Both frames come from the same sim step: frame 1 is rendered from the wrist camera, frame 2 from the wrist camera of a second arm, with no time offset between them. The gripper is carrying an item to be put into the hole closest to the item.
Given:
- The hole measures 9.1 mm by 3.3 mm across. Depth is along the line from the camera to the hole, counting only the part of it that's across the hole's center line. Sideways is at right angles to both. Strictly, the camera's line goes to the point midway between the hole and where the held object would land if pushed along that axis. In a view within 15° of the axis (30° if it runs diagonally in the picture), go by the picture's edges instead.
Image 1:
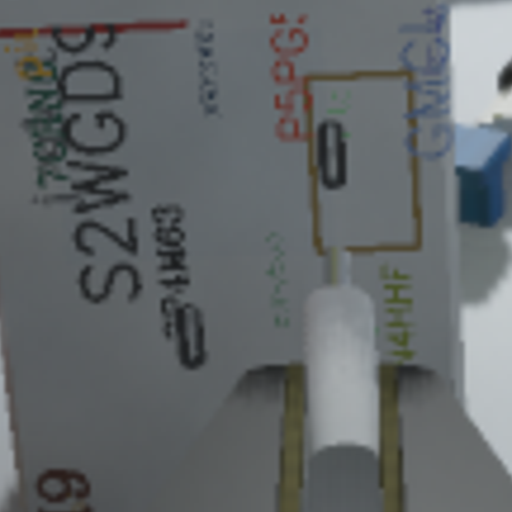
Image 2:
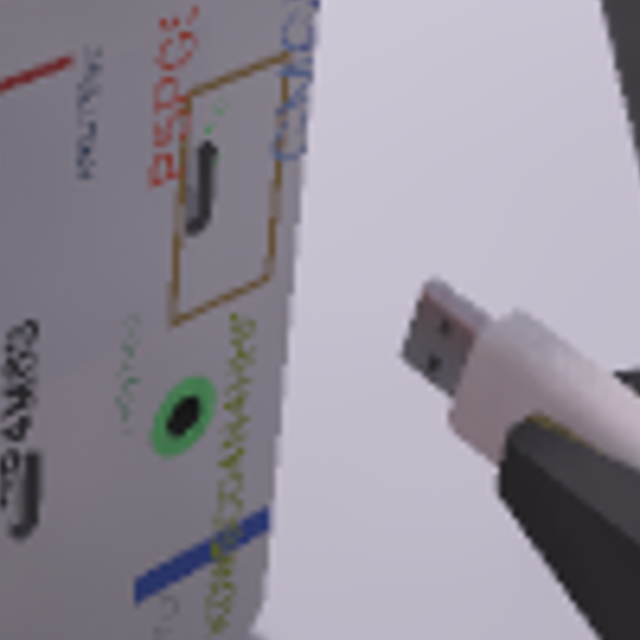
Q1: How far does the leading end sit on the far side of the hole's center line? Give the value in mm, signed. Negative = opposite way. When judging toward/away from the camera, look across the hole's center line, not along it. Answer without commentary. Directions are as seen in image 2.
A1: 1

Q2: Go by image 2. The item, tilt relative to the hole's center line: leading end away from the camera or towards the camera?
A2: towards

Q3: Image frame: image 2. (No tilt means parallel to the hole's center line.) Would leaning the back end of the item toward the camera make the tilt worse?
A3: No

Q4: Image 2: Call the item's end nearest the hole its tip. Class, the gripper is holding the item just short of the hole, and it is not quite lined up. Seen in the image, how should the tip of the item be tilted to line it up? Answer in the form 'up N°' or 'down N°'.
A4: down 7°

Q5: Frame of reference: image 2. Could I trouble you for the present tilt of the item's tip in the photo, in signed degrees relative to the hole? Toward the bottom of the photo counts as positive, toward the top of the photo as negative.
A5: -7°

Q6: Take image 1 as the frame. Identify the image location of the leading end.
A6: (336, 277)

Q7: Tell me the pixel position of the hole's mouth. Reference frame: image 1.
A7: (331, 155)

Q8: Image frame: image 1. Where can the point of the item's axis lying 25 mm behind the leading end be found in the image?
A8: (344, 480)

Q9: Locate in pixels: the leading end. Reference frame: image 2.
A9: (418, 317)

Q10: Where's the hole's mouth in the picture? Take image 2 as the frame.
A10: (200, 189)

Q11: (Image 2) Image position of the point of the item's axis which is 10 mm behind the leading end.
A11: (513, 391)

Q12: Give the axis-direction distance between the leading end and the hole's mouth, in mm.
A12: 24 mm

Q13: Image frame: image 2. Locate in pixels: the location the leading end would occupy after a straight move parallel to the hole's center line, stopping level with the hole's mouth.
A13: (205, 193)

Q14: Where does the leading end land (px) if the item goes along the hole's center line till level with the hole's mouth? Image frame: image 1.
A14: (337, 159)

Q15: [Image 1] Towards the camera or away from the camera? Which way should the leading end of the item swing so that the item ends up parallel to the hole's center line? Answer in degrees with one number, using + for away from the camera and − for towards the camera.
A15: 10

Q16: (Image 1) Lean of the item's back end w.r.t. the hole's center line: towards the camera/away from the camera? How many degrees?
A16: away, 10°
